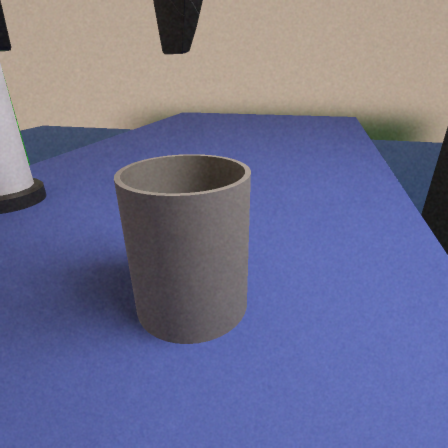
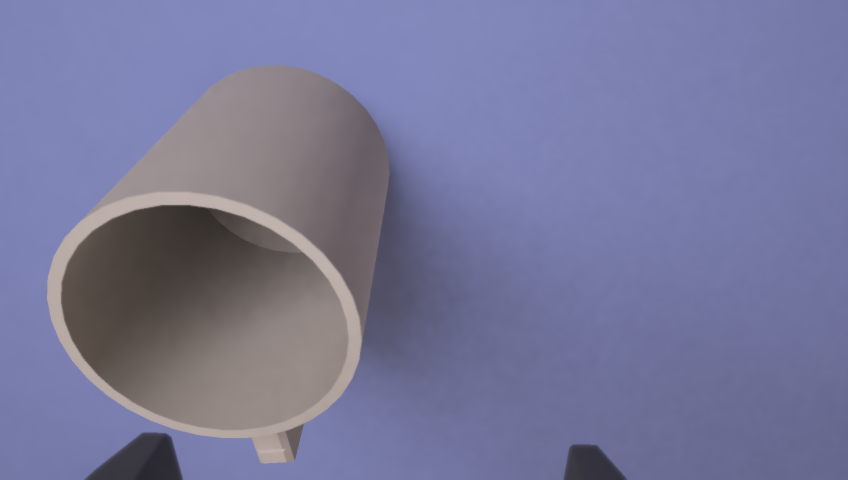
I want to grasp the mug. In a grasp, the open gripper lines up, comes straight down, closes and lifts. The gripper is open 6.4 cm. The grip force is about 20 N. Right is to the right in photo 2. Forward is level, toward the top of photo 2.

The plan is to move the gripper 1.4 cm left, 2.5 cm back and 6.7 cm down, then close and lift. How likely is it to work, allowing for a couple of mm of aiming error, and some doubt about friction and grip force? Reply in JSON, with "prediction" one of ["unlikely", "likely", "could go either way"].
{"prediction": "could go either way"}
